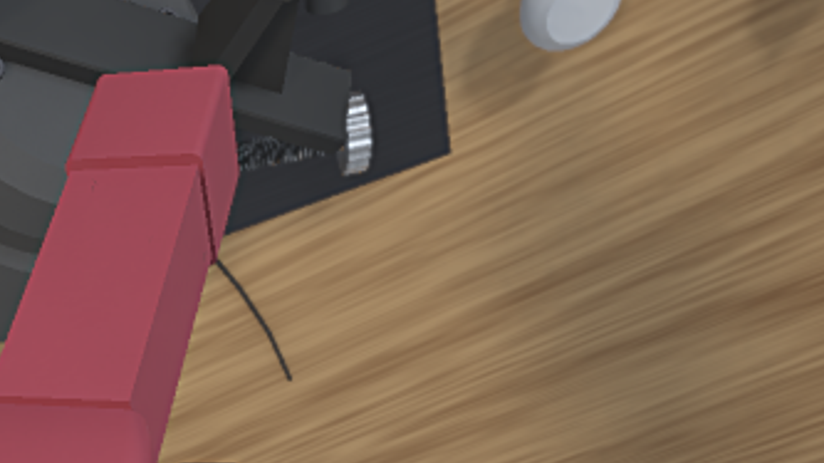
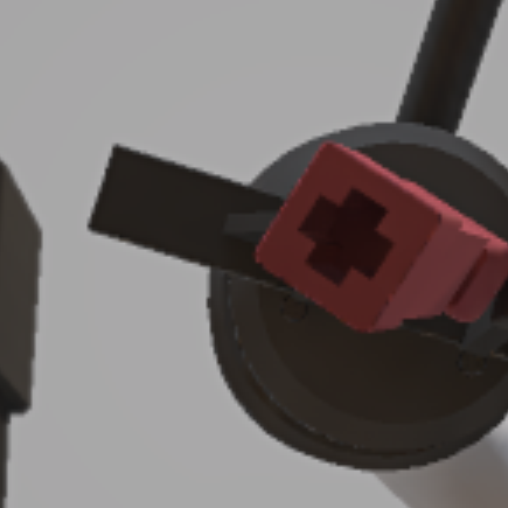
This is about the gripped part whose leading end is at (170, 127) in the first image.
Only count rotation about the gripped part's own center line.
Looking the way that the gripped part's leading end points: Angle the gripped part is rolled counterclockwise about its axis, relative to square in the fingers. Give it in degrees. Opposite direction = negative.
16
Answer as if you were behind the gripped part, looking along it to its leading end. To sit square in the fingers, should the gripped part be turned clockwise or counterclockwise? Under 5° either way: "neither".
clockwise
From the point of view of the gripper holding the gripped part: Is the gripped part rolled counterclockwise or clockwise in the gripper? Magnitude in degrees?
counterclockwise, 16°
